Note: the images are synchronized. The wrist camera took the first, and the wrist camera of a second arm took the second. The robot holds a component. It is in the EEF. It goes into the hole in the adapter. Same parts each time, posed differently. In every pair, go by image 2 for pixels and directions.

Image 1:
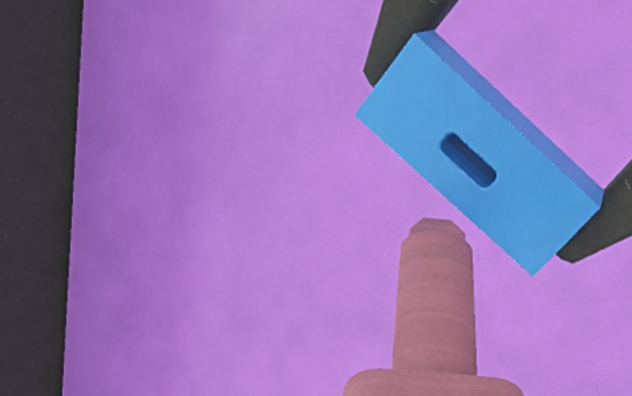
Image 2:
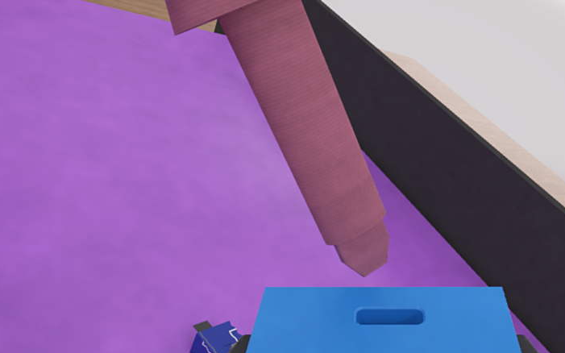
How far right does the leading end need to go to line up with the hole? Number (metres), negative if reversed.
0.0031
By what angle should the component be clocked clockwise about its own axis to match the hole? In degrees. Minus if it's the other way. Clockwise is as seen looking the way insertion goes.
32
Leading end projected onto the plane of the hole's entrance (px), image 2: (374, 272)

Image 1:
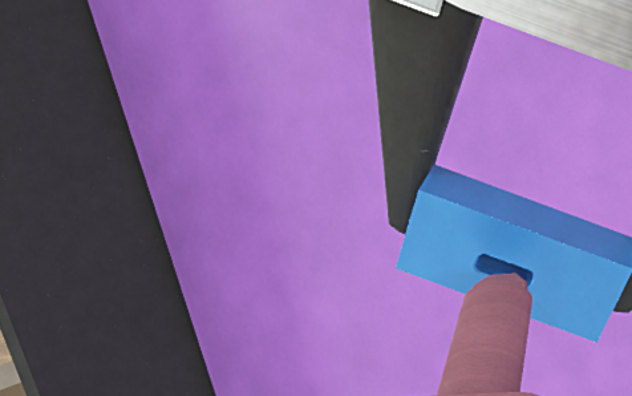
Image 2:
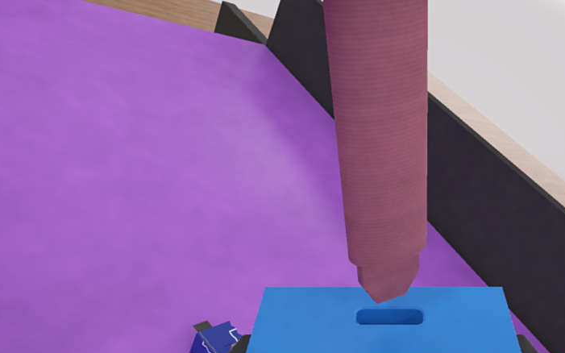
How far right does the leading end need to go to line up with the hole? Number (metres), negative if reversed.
-0.0001
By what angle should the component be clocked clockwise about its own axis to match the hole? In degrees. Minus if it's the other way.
26
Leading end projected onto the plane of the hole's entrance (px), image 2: (389, 321)
